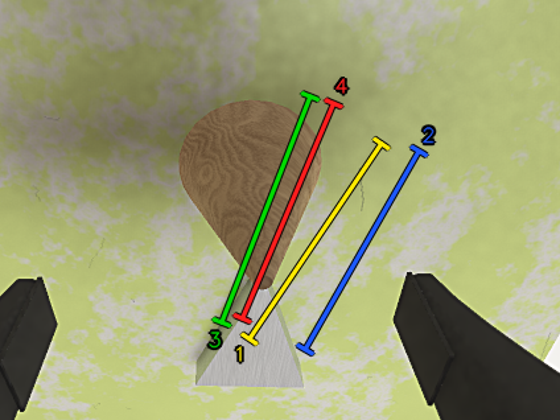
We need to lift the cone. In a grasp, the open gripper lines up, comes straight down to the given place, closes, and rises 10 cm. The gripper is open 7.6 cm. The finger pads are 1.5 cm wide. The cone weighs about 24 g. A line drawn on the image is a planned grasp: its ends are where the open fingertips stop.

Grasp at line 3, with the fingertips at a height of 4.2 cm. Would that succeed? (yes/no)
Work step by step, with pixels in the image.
Open fingertips: (221, 322) and (310, 96)
Way in: clear.
The fingers overlap it by 1.4 cm from their tips.
Width at the pads: 1.5 cm
Once gripped, the pads press on it about 20° from head-on.
Weight: about 24 g
Center of mass: (252, 192), 0.1 cm horizontally from the middle of where it's gripped
The pads can hold that.
Answer: yes
